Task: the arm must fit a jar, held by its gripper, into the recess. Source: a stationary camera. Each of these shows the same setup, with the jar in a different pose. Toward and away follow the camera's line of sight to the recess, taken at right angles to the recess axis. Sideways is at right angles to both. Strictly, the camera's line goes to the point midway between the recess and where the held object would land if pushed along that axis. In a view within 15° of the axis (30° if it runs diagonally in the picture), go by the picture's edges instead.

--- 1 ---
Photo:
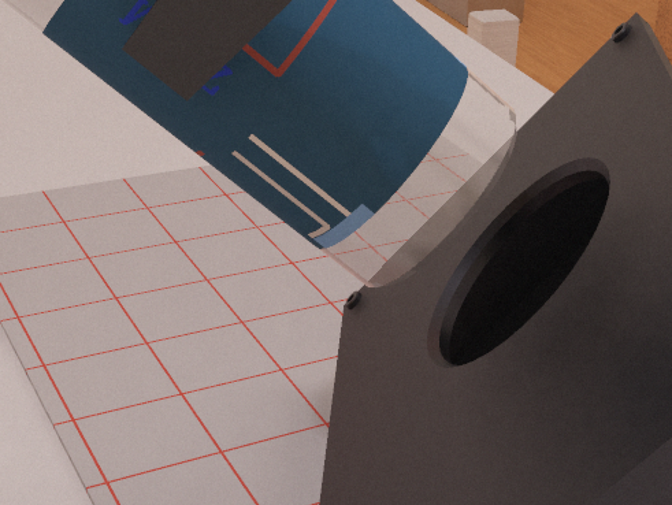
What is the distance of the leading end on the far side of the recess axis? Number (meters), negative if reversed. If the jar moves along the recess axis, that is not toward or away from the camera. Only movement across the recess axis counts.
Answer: 0.0000
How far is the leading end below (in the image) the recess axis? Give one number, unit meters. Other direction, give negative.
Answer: 0.0000
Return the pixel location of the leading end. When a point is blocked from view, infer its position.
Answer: [443, 201]
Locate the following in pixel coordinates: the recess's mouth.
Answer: [514, 260]
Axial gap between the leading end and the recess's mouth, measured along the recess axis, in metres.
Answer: 0.0210 m

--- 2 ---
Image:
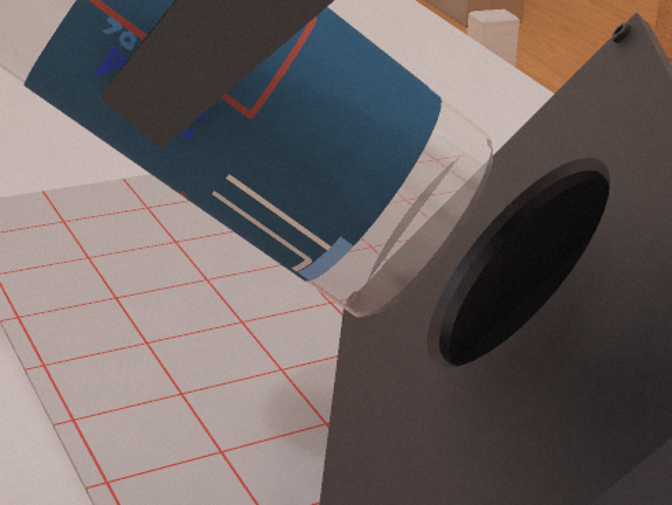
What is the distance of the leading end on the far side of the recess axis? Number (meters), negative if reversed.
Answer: 0.0034
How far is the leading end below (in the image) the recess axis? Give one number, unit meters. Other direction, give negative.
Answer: 0.0069
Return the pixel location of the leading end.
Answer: [425, 228]
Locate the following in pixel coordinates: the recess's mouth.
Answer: [514, 260]
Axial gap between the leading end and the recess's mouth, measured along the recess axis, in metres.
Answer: 0.0191 m
